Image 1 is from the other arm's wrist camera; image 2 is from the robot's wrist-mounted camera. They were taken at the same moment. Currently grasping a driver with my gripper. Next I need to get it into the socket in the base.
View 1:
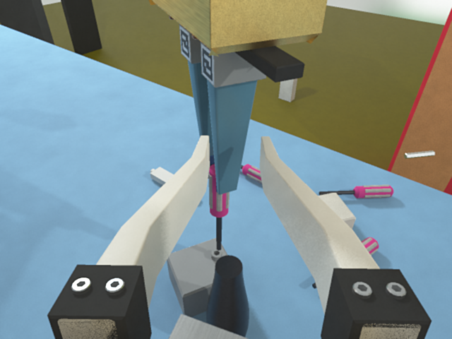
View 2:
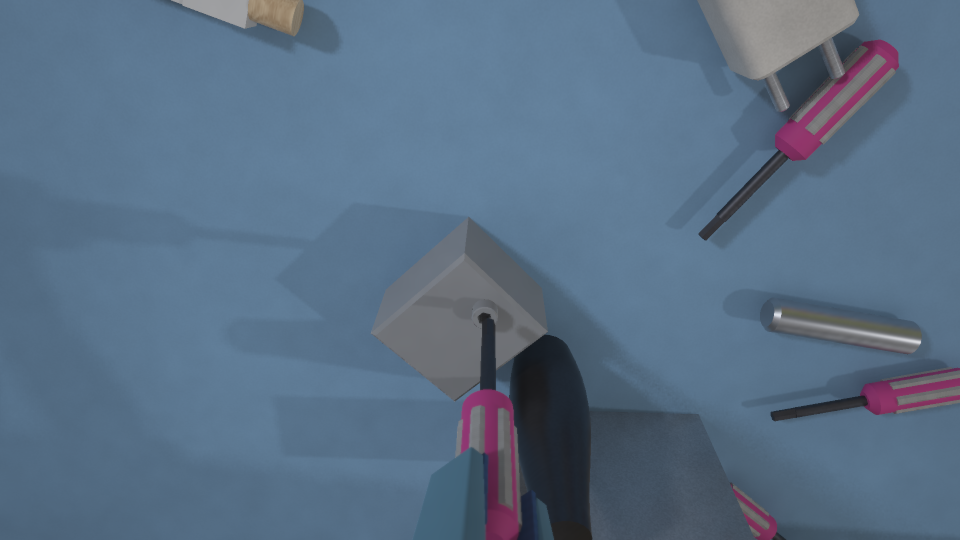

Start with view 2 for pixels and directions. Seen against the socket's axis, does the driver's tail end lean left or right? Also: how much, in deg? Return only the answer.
Right, 0.4°
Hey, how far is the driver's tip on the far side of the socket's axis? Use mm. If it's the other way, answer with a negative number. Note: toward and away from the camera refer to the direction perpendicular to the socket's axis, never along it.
-1.3
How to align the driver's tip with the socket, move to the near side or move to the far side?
Far side
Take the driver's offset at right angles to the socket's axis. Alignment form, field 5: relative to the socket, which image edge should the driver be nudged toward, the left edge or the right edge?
Left edge
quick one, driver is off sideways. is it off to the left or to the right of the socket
to the right
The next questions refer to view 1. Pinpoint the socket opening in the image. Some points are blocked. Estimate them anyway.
(216, 253)
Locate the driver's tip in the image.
(218, 248)
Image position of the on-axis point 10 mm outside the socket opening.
(216, 245)
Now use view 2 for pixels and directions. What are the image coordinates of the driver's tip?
(488, 323)
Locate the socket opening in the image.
(484, 318)
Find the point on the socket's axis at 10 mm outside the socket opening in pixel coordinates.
(484, 334)
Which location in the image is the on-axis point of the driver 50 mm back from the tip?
(487, 425)
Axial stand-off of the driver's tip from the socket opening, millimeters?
4.8 mm
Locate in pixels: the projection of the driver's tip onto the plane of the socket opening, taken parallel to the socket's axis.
(488, 315)
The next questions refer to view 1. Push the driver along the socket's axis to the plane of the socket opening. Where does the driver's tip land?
(218, 252)
